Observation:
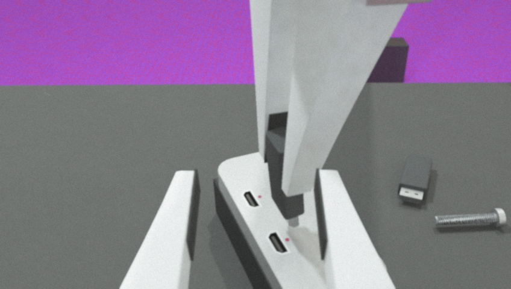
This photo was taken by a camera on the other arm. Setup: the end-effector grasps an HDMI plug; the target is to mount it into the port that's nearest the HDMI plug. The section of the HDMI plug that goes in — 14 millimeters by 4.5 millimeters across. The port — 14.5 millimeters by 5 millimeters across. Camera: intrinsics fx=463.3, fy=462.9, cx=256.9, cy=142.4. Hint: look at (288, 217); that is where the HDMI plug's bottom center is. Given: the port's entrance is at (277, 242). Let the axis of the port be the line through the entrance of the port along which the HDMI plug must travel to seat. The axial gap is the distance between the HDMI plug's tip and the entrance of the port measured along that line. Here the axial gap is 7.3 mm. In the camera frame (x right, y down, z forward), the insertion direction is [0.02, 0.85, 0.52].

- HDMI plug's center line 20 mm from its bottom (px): (286, 188)
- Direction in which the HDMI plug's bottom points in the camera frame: [0.10, 0.76, 0.64]
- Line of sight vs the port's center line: 46 degrees
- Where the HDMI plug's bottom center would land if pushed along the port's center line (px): (288, 228)
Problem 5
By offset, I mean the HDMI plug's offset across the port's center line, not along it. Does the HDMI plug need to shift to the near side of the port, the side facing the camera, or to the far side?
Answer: near
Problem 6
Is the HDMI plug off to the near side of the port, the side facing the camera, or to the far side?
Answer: far
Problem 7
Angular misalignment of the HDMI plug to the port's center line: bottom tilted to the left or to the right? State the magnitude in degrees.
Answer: 4 degrees right
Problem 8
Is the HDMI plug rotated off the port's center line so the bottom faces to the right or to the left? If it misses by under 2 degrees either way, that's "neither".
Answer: Right
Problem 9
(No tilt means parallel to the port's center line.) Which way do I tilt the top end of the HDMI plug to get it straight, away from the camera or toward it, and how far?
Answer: Away from the camera, 8 degrees
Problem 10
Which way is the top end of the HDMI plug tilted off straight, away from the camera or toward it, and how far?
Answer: Toward the camera, 8 degrees
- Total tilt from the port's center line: 9 degrees
